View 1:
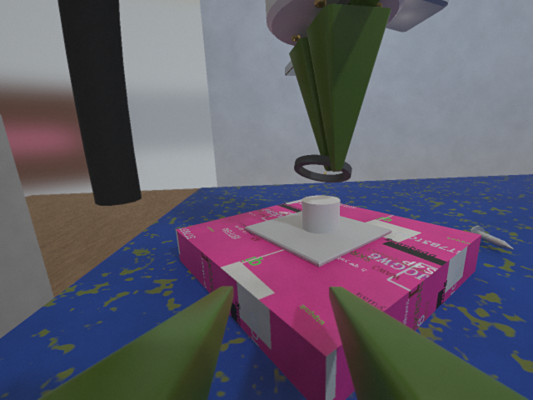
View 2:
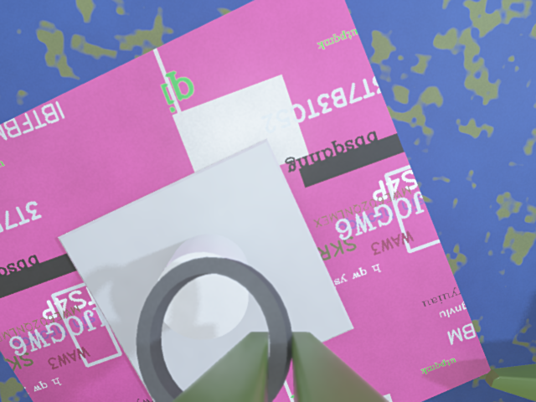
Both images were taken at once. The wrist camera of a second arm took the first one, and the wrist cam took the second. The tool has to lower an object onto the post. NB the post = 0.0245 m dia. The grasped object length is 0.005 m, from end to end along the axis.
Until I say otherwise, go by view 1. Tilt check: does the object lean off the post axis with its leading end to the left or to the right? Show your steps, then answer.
Leading end at (321, 173)
10 mm back along its center line: (324, 158)
If it were straight, that would be at (321, 157)
The difference has a component of 2.7 px to the right
At about 1.66 px/mm, that's 2.7 / 1.66 = 1.6 mm
Its back end leans asin(1.6 / 10) = 9° that way, so its leading end points to the left
So: Left

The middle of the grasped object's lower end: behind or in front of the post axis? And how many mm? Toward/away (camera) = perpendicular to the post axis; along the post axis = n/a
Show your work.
View 1: leading end at (321, 173), post at (320, 199)
View 2: leading end at (216, 338), post at (202, 296)
Let g be the gap along the axis, d the offset away from view 1's camera, and s the offset to the right in view 1
s ≈ 0.3 mm
In view 1 it looks 16.2 mm out along the axis: 0.97 g + 0.24 d = 16.2
In view 2 it looks 5.5 mm across the axis (right is positive): -0.99 d + 0.1 s = 5.5
Solving: g = 18.1 mm, d = -5.5 mm
So: In front, 5.5 mm

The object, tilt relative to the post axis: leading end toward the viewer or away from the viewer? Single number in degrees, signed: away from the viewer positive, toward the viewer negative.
-28
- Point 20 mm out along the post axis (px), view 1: (321, 169)
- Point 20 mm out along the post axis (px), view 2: (190, 335)
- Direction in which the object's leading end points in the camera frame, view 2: [0.33, 0.17, 0.93]
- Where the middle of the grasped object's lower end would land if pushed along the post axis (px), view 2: (221, 303)
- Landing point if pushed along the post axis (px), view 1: (321, 201)
